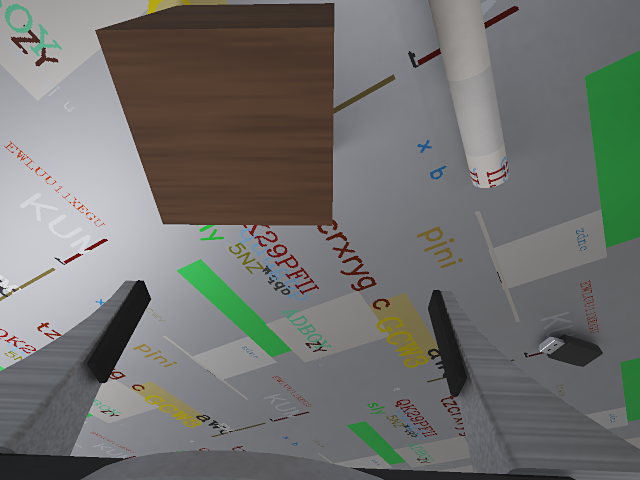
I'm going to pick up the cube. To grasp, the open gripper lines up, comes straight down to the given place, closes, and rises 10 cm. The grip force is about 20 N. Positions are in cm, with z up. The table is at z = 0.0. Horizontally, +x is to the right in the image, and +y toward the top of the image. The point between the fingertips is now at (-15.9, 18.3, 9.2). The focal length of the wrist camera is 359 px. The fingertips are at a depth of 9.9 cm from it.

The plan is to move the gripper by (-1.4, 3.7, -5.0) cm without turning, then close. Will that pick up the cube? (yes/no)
yes

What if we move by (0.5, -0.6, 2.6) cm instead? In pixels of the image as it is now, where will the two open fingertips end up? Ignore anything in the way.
(134, 388) and (471, 401)

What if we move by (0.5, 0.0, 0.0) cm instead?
(167, 289) and (449, 298)

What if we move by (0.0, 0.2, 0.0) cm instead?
(146, 284) and (431, 294)

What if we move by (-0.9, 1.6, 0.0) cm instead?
(93, 244) and (404, 254)
